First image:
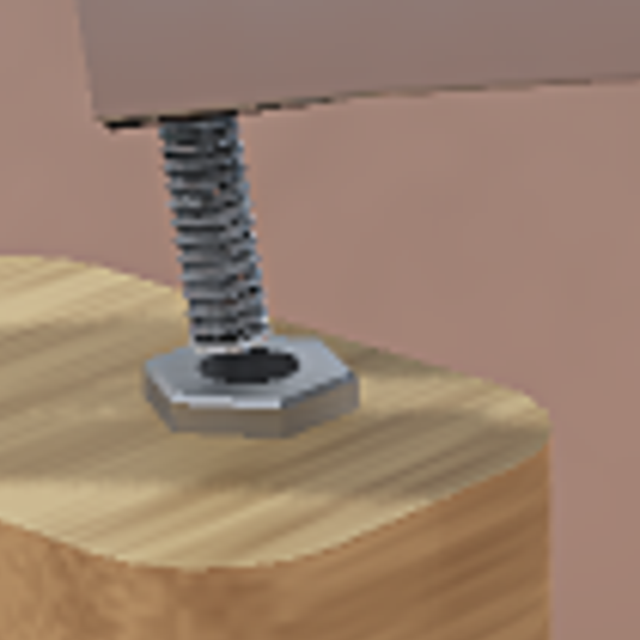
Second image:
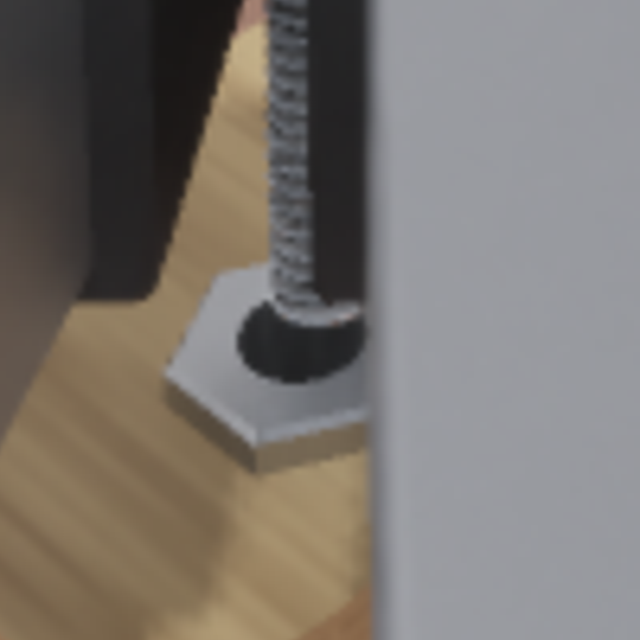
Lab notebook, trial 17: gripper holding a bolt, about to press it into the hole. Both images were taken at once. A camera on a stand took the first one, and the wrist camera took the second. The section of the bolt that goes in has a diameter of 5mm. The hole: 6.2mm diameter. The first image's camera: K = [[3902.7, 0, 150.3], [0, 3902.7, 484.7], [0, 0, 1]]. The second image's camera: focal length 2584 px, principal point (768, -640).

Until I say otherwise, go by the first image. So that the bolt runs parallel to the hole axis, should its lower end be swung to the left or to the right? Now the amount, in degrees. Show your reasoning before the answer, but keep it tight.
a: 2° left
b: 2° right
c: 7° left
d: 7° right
Lower end at (230, 340)
10 mm back along its center line: (206, 181)
If it were straight, that would be at (226, 179)
The difference has a component of 20.2 px to the left
At about 17.1 px/mm, that's 20.2 / 17.1 = 1.2 mm
Its top leans asin(1.2 / 10) = 7° that way, so its lower end points to the right
=> c

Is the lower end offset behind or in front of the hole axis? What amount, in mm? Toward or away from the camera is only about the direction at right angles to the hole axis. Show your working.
The first image: lower end at (230, 340), hole at (249, 365)
The second image: lower end at (320, 297), hole at (302, 335)
Let g be the gap along the axis, d the offset away from the first image's camera, and s the offset to the right in the first image
s ≈ -1.1 mm
In the first image it looks 1.5 mm out along the axis: 0.94 g + 0.35 d = 1.5
In the second image it looks 0.9 mm across the axis (right is positive): 0.99 d - 0.11 s = 0.9
Solving: g = 1.3 mm, d = 0.8 mm
=> 0.8 mm behind

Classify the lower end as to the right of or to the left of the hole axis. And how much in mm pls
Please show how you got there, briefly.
Lower end at (230, 340), hole at (249, 365)
Gap along the axis ≈ 1.3 mm
Pushed straight in, it lands at (231, 361)
Its miss has a component of 18.0 px to the left
Scale that way ≈ 16.82 px/mm
Offset = 18.0 / 16.82 = 1.1 mm
=> 1.1 mm left
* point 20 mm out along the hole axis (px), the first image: (242, 39)
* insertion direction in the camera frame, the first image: [0.03, 0.93, 0.38]
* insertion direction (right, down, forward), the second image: [-0.05, 0.92, 0.38]
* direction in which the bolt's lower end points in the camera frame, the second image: [-0.04, 0.96, 0.27]
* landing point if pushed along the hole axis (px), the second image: (321, 319)

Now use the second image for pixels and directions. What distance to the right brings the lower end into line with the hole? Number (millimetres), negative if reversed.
-0.9

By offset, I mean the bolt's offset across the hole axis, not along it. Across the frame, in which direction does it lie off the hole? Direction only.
right
